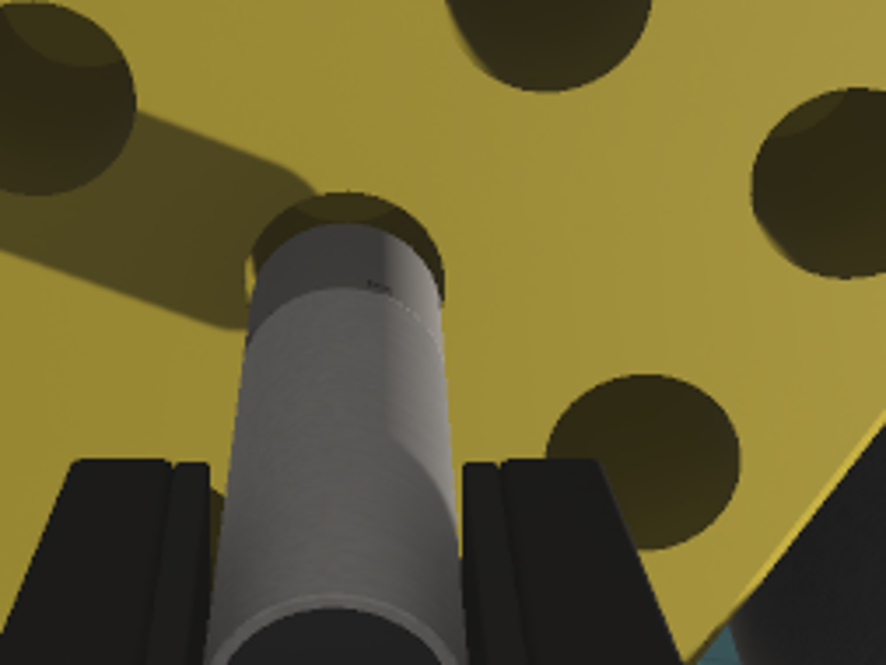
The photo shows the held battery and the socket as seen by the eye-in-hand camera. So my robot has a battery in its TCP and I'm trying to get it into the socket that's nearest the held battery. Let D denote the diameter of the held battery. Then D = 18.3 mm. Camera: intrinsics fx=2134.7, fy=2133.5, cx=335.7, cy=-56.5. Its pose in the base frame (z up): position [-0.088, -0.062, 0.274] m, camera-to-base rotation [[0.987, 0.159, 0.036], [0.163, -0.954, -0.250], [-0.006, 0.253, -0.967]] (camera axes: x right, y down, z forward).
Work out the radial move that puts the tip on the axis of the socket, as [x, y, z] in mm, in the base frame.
[0.0, -0.3, 0.0]
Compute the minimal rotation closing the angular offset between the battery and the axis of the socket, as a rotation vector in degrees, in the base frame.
[0, 1, 0]
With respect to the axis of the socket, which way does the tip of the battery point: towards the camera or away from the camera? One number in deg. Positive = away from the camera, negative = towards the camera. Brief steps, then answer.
If it were straight, the battery would be seen about 24° from end-on
It's seen about 24° from end-on
Its rear end leans 24 - 24 = 0°
So: 0
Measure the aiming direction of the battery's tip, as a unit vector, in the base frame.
[0.01, 0.00, -1.00]
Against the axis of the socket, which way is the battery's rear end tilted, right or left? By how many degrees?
1° left
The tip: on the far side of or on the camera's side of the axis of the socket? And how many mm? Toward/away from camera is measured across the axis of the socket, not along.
0.3 mm to the camera's side
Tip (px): (344, 310)
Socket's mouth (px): (344, 285)
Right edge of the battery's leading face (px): (439, 311)
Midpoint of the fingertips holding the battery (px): (336, 589)
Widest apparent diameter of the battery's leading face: 190 px
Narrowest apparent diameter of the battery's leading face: 174 px
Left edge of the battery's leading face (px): (250, 309)
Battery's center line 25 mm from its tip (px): (341, 433)
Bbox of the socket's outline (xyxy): [244, 191, 445, 377]
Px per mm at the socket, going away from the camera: 9.4
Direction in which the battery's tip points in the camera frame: [0.01, -0.25, 0.97]
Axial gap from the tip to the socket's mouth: 6.3 mm
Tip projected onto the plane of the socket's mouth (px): (345, 283)
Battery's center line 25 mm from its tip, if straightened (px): (344, 433)
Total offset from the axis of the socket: 0.3 mm
